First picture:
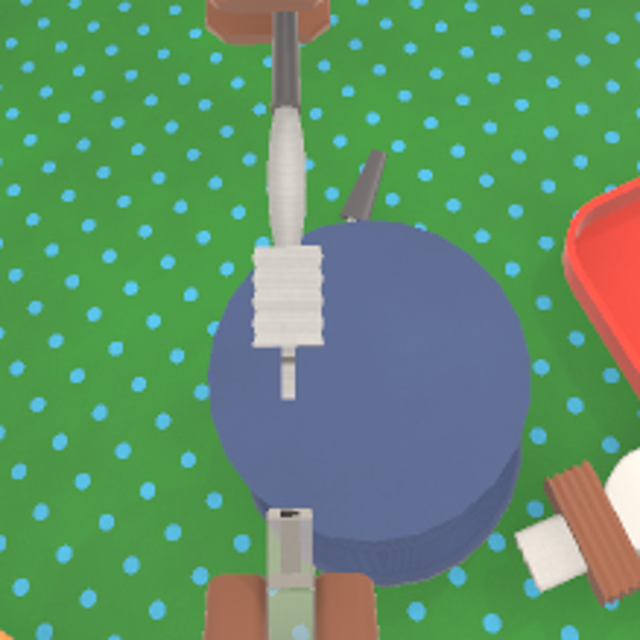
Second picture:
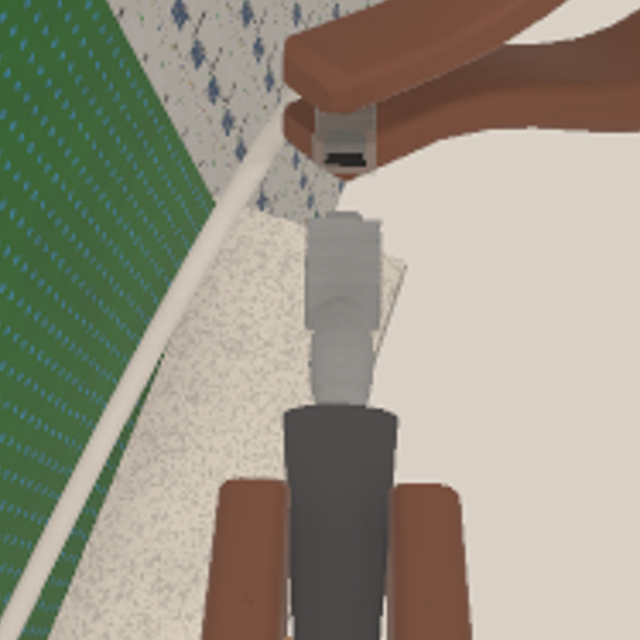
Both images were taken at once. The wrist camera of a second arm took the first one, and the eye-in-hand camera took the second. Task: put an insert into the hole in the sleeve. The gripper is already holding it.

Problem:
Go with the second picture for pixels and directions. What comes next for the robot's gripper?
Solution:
It's lined up and straight, so push it straight in.
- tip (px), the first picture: (288, 397)
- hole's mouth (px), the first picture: (289, 513)
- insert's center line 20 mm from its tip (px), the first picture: (287, 201)
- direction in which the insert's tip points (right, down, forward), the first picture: [0.01, 0.96, -0.28]
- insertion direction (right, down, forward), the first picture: [0.01, 0.96, -0.28]
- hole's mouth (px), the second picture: (345, 159)
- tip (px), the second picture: (344, 215)
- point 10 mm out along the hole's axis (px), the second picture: (344, 210)
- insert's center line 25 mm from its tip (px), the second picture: (341, 378)
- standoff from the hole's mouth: 10.9 mm
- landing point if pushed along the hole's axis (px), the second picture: (345, 159)
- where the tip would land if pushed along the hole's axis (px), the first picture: (289, 513)
